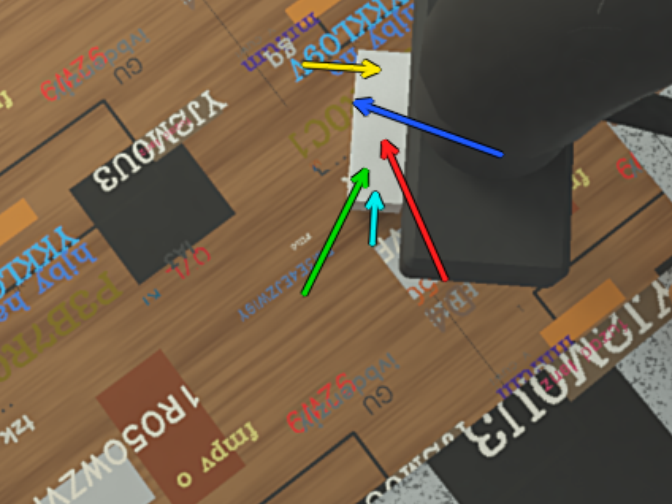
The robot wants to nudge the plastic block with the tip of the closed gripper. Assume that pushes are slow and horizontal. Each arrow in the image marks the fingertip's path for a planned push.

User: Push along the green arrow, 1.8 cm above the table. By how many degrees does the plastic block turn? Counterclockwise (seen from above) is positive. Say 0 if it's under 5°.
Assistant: 0
